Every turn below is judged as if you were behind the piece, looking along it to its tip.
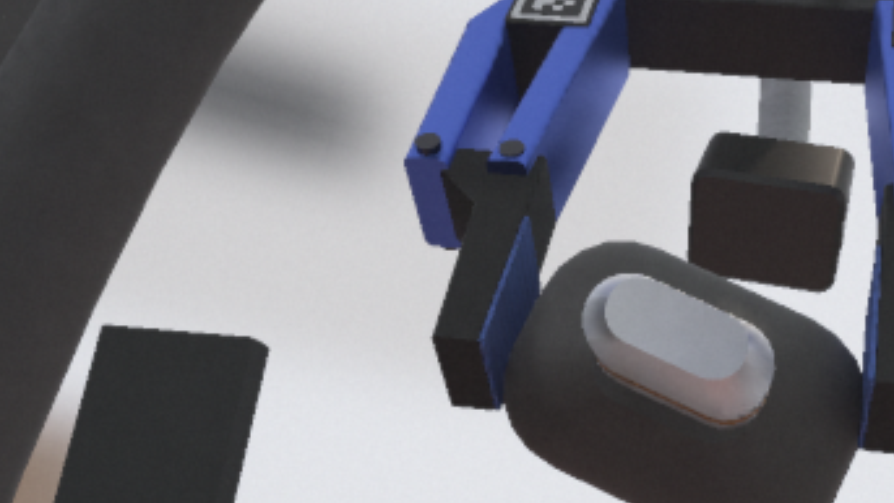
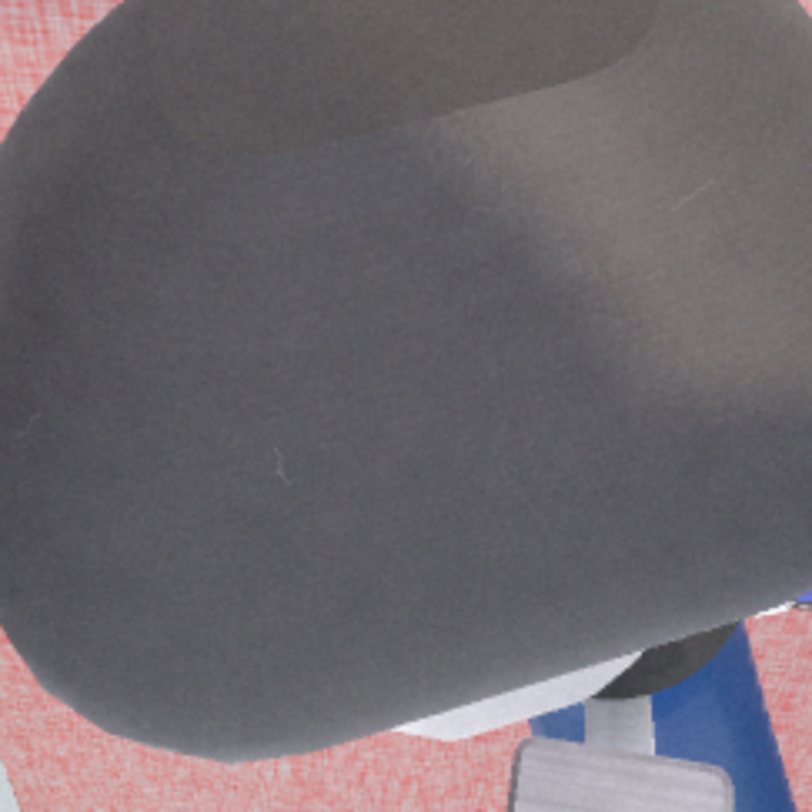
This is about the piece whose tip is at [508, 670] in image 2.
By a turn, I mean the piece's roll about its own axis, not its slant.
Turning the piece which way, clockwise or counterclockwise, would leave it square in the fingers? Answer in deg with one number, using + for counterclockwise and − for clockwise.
-19
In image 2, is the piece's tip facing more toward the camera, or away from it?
Away
